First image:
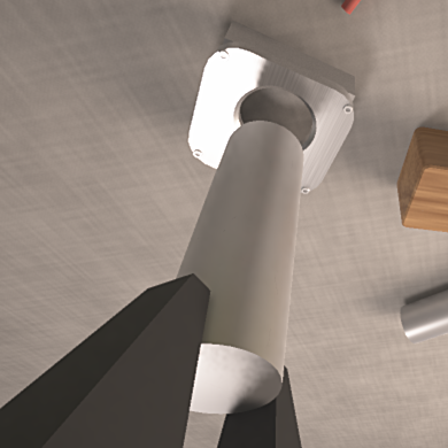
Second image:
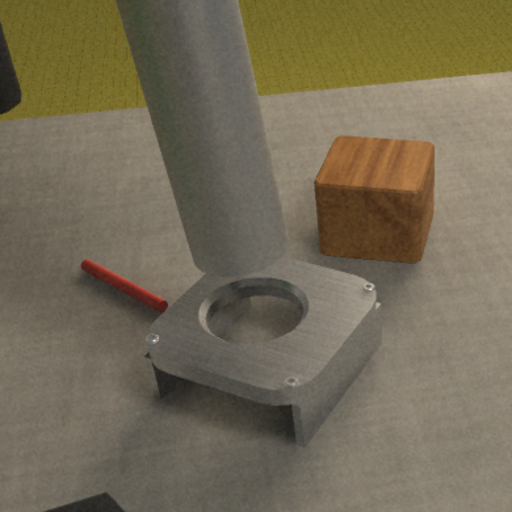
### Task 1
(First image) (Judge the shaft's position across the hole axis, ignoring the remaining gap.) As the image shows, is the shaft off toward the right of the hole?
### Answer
No
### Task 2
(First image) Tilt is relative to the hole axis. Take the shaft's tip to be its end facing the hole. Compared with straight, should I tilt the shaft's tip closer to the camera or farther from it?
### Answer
Closer to the camera.
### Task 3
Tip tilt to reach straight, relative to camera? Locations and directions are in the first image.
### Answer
5° toward the camera.
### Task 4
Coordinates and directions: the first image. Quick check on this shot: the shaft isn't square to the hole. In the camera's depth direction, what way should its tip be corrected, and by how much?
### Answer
Toward the camera, 5°
